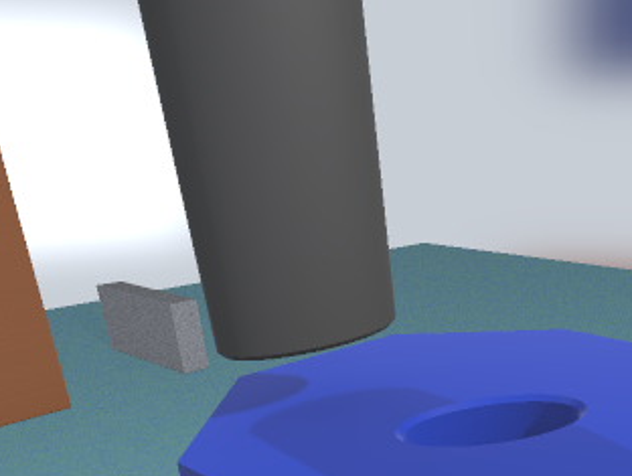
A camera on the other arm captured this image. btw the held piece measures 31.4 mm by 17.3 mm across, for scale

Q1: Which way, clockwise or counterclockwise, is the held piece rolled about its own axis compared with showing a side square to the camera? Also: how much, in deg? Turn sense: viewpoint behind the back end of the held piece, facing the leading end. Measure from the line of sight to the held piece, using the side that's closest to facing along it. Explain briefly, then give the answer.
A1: Across its leading end, its midline runs from (227, 357) to (386, 319)
Square to the camera, that would run from (220, 347) to (398, 327)
So it's rolled about 25° counterclockwise
=> 25° counterclockwise
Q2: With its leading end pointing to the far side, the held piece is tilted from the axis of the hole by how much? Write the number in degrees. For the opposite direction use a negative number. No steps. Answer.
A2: +2
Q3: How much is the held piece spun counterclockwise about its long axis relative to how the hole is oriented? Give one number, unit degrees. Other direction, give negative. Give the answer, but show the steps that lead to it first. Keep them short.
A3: Across its leading end, its midline runs from (227, 357) to (386, 319)
Matched to the hole, that would run from (222, 352) to (394, 323)
So it's rolled about 13° counterclockwise
=> +13
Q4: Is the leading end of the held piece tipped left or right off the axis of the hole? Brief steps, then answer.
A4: Leading end at (312, 337)
30 mm back along its center line: (280, 140)
If it were straight, that would be at (287, 139)
The difference has a component of 6.7 px left
At about 6.93 px/mm, that's 6.7 / 6.93 = 1.0 mm
Its back end leans asin(1.0 / 30) = 2° that way, so its leading end points right
=> Right
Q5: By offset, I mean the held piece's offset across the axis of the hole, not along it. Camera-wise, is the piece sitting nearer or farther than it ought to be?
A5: farther
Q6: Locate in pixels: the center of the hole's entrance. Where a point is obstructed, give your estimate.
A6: (494, 418)
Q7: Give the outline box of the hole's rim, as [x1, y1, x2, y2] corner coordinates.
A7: [401, 396, 580, 444]
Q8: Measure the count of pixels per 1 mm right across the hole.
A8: 6.0
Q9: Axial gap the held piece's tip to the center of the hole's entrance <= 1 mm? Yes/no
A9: No
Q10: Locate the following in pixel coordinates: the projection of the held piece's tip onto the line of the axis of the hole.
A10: (493, 348)
